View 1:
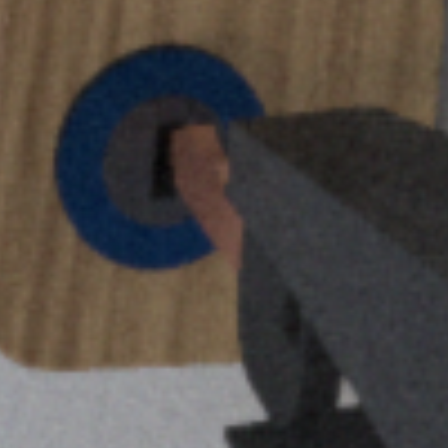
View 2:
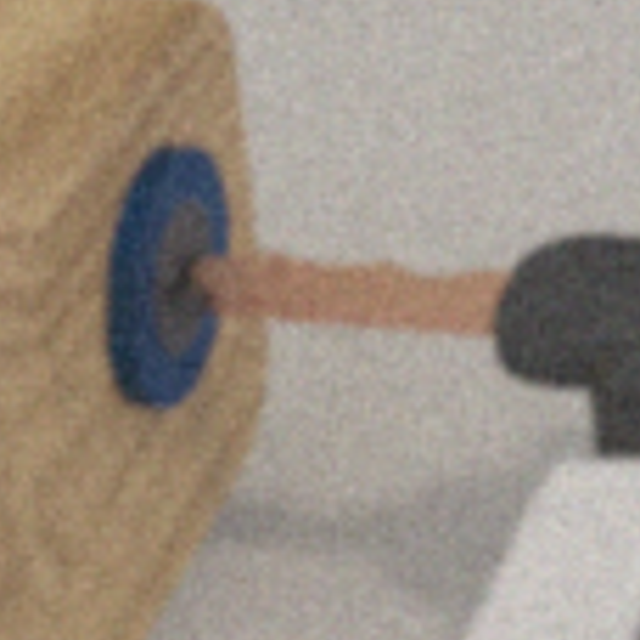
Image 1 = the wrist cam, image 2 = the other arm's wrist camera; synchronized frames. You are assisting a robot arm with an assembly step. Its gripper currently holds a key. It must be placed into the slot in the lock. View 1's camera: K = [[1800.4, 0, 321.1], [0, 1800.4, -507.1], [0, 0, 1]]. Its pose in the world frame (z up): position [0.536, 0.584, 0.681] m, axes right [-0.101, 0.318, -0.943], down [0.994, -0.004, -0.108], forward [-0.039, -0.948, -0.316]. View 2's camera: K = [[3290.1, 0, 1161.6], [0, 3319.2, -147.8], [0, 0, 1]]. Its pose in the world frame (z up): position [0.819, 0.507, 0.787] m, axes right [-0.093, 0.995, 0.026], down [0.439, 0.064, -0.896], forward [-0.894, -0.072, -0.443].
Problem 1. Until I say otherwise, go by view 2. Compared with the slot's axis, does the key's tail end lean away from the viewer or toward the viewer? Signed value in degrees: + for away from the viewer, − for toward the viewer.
0

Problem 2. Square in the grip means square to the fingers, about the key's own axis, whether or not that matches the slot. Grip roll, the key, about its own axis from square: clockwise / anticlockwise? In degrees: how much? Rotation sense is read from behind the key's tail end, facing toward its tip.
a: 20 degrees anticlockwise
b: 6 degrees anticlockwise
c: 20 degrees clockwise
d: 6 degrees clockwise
d

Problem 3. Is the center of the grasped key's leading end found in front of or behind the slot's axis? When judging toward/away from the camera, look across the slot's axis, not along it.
Behind

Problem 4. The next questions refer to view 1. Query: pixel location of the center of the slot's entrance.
(167, 160)

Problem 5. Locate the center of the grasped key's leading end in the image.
(183, 140)

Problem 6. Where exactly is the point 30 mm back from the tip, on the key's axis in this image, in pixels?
(271, 261)

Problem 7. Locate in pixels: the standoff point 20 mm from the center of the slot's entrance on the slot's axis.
(220, 238)

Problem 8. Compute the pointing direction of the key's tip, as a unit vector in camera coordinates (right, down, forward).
[-0.32, 0.00, 0.95]

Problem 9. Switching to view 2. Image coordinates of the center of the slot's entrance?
(183, 277)

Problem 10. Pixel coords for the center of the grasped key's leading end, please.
(196, 278)

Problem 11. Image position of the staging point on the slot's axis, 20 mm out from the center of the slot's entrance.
(418, 295)

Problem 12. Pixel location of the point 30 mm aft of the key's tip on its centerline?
(545, 306)

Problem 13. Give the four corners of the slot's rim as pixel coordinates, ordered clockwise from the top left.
(197, 238), (201, 266), (169, 317), (165, 288)

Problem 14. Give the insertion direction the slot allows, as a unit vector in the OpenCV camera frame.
[-1.00, -0.06, 0.07]

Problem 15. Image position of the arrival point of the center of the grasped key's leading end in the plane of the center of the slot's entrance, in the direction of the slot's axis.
(194, 278)

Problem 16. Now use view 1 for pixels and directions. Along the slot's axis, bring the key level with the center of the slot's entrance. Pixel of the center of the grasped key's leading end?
(183, 139)

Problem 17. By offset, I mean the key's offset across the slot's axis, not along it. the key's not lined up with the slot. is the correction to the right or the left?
to the left
